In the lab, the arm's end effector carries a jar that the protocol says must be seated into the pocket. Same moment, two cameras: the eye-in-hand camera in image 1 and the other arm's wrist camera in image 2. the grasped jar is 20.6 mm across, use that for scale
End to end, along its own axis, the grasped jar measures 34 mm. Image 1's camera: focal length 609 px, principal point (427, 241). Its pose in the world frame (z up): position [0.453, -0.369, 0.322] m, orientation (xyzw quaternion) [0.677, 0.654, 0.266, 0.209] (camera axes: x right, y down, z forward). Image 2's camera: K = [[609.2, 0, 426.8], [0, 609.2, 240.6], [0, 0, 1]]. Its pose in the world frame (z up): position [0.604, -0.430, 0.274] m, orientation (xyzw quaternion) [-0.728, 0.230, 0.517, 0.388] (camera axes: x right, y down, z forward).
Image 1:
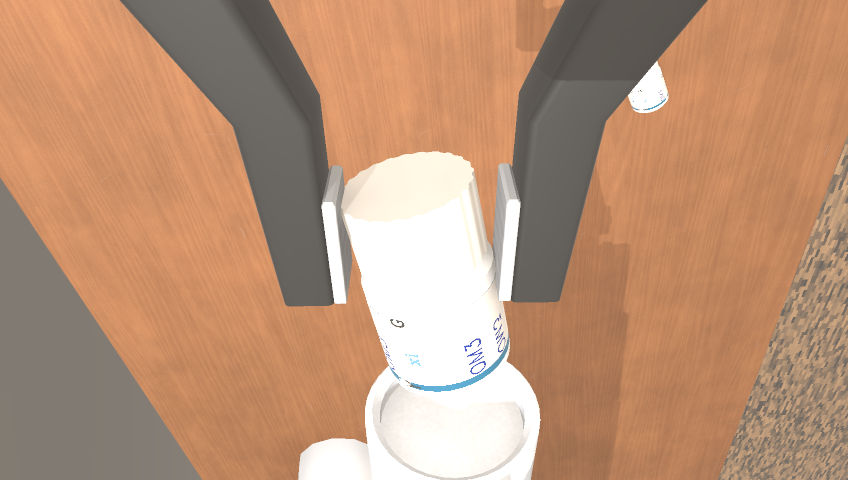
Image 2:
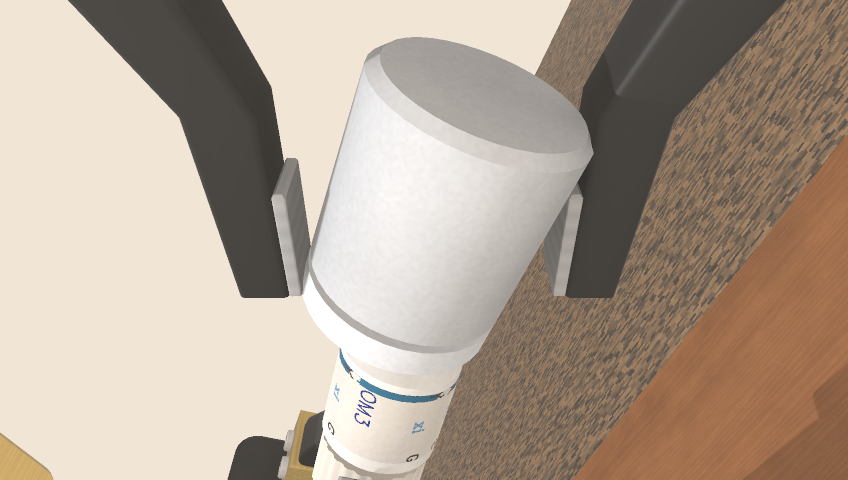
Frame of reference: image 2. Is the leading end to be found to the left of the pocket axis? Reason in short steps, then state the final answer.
Leading end at (406, 337), pocket at (396, 298)
Gap along the axis ≈ 7.8 mm
Pushed straight in, it lands at (421, 305)
Its miss has a component of 25.2 px right
Scale that way ≈ 6.35 px/mm
Offset = 25.2 / 6.35 = 4.0 mm
Final answer: No

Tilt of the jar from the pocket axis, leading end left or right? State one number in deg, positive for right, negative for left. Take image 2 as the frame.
-7

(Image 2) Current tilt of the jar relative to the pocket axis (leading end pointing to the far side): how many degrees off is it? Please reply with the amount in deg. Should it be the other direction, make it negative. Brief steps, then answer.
Leading end at (406, 337)
30 mm back along its center line: (368, 467)
If it were straight, that would be at (358, 439)
The difference has a component of 24.2 px to the near side
At about 4.59 px/mm, that's 24.2 / 4.59 = 5.3 mm
Its tail end leans asin(5.3 / 30) = 10° that way, so its leading end points to the far side
Final answer: +10
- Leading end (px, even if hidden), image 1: (451, 358)
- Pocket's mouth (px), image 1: (452, 407)
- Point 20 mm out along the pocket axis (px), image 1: (454, 324)
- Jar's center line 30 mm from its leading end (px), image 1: (411, 209)
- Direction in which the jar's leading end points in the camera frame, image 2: [0.25, -0.87, -0.42]
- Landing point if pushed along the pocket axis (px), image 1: (450, 388)
